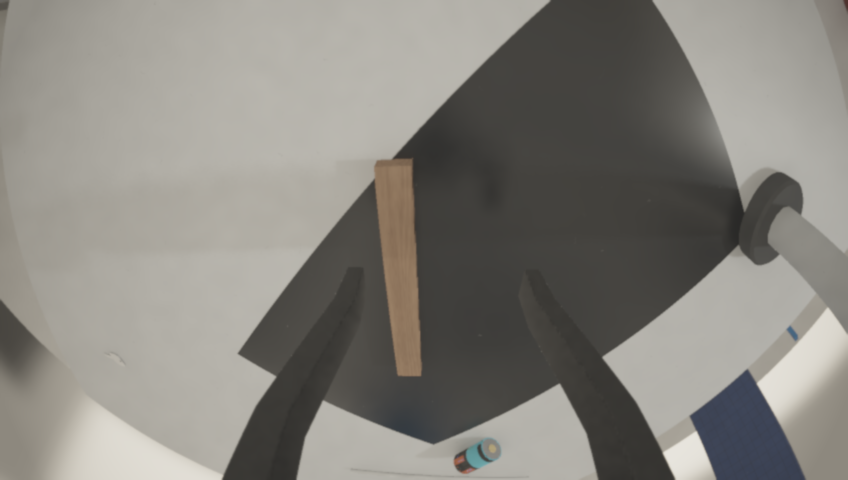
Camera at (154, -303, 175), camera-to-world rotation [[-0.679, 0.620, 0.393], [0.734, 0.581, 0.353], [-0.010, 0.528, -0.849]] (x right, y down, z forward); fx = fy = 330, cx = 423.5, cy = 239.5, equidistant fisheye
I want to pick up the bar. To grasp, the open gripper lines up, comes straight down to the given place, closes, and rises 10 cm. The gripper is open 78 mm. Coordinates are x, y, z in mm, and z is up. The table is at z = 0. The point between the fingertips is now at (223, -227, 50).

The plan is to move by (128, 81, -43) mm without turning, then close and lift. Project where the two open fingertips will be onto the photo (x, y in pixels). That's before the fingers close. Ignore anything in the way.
(361, 378) and (448, 380)

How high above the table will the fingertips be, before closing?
7 mm

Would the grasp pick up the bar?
No.

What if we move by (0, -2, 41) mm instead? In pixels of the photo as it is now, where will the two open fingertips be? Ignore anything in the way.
(346, 342) and (539, 343)

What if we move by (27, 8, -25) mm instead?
(355, 288) and (484, 290)

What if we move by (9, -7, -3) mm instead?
(344, 281) and (498, 283)

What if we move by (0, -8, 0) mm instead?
(351, 272) and (511, 274)

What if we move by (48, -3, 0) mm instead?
(313, 325) and (449, 330)

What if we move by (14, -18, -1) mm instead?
(320, 276) and (476, 279)
